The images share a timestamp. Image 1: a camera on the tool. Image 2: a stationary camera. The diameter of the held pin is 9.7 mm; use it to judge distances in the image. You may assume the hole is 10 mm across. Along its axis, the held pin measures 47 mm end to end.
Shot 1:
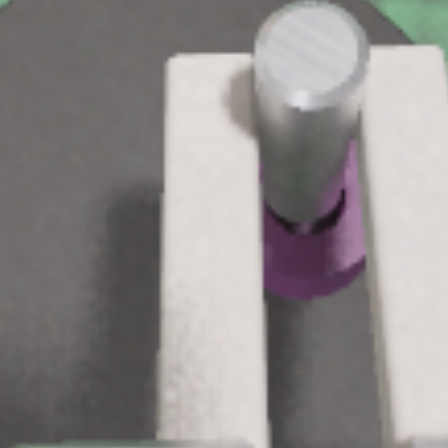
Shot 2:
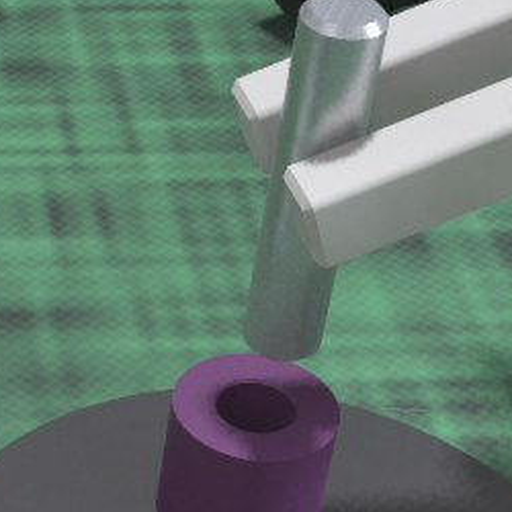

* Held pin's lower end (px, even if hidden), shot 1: [301, 184]
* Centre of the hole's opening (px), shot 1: [306, 196]
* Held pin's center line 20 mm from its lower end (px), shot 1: [304, 138]
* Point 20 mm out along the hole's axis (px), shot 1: [310, 155]
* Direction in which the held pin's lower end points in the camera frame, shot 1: [0.05, 0.30, 0.95]
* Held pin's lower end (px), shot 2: [280, 342]
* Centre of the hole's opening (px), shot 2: [255, 405]
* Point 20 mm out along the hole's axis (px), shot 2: [279, 280]
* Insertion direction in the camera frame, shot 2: [-0.01, 0.75, 0.67]
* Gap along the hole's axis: 11.0 mm
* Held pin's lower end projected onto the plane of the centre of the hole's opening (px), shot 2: [267, 409]
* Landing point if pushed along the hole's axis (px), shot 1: [299, 205]
